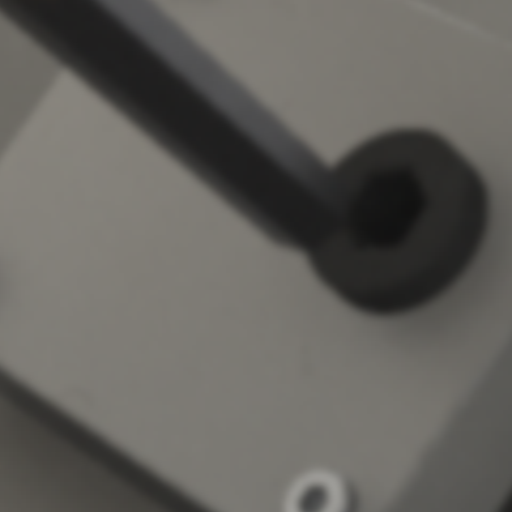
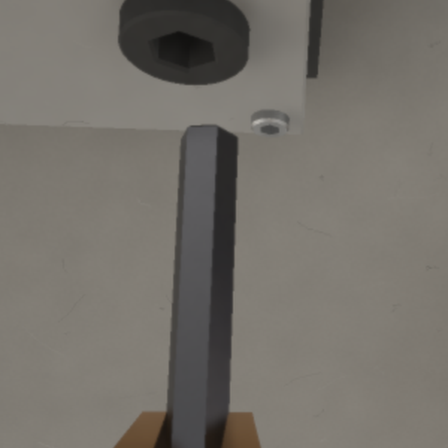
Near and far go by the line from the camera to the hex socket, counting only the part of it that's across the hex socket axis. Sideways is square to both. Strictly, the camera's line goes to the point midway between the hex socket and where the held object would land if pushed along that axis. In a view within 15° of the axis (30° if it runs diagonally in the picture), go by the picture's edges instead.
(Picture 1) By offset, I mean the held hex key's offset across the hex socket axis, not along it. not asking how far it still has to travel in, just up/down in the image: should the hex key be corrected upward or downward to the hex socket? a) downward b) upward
b
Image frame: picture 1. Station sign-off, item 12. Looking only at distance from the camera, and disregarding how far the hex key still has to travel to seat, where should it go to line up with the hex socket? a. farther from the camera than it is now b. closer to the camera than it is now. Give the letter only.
a
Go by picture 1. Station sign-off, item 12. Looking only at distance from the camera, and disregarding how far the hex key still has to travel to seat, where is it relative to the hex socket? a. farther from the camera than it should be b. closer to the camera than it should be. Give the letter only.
b
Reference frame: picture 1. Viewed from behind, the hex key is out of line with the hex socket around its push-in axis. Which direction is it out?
Clockwise
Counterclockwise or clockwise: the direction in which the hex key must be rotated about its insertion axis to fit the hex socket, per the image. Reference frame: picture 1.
counterclockwise
